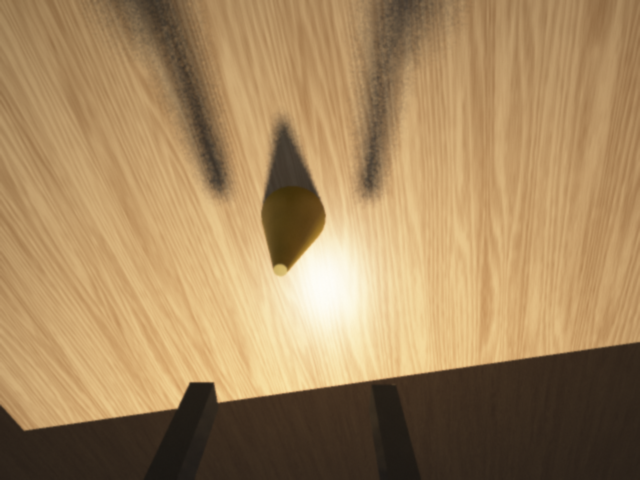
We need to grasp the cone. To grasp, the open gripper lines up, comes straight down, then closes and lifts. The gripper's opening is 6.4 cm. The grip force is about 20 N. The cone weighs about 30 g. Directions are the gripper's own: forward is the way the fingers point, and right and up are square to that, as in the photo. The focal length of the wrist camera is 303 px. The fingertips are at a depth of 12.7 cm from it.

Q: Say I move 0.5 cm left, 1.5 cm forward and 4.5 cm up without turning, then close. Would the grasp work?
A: No.

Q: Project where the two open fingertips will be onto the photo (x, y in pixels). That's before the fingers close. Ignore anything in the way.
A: (204, 282) and (362, 284)

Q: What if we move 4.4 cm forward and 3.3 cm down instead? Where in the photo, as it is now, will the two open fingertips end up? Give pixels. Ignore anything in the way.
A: (247, 368) and (354, 369)

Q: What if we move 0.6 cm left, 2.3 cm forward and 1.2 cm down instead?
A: (222, 371) and (349, 373)

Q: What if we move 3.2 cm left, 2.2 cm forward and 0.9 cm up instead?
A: (161, 338) and (296, 340)
